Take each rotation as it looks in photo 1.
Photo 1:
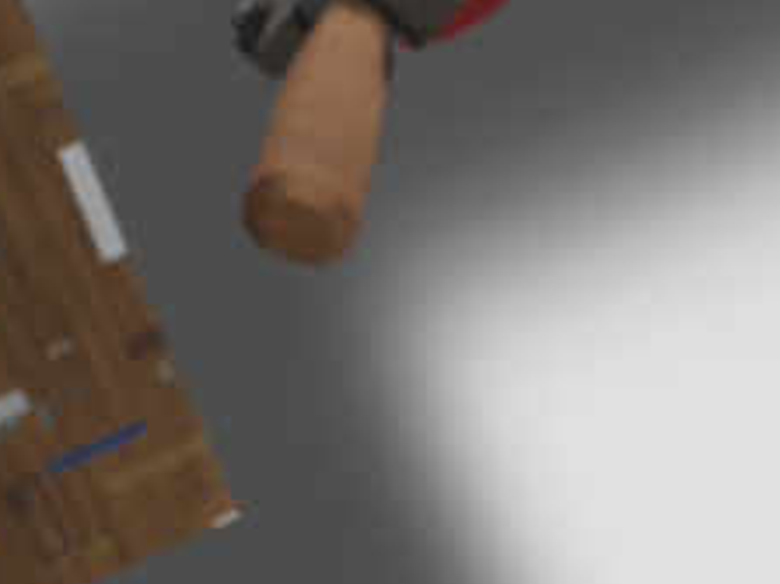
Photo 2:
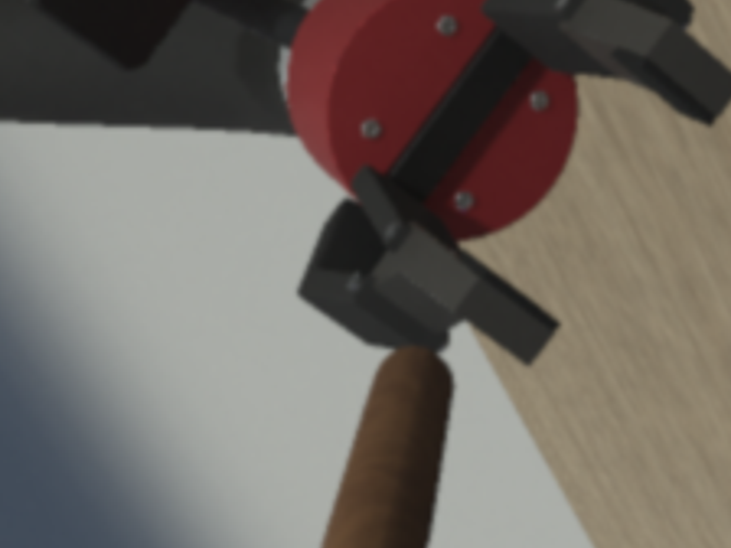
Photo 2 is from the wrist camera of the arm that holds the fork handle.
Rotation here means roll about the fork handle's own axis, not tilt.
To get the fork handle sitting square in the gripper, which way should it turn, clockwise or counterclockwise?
Clockwise

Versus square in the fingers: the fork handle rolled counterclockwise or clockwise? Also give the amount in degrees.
20° counterclockwise
